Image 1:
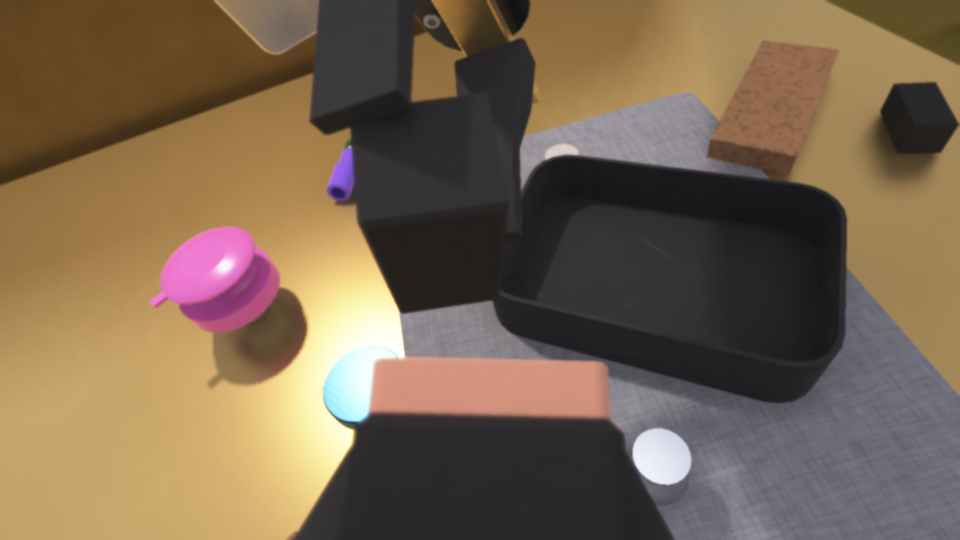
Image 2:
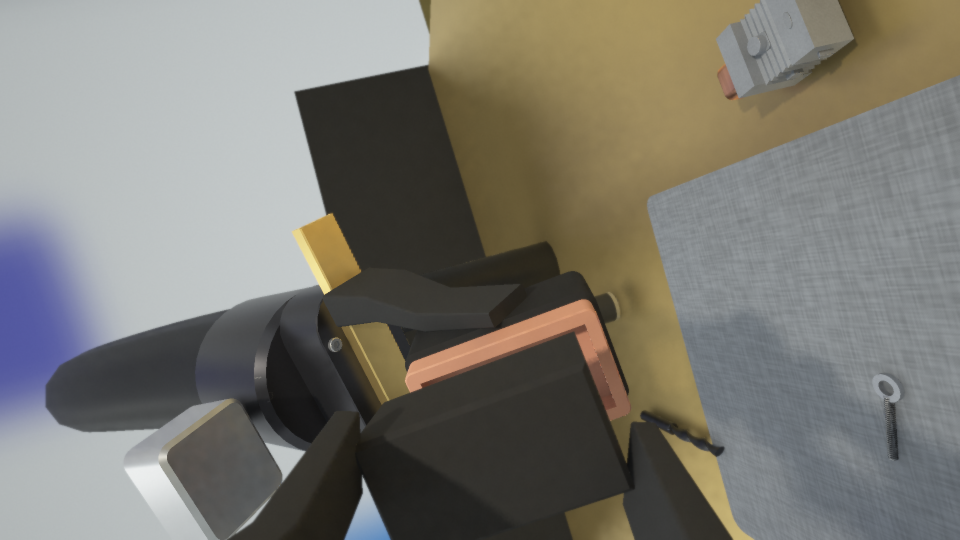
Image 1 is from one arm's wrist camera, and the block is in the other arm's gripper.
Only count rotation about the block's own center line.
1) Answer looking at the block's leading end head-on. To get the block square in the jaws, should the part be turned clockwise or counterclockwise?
counterclockwise
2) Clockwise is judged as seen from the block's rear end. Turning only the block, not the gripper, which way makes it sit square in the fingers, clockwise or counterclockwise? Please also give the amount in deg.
clockwise, 24°
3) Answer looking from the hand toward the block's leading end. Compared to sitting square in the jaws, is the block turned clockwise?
no
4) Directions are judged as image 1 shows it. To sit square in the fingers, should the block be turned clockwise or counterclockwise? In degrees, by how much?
counterclockwise, 24°
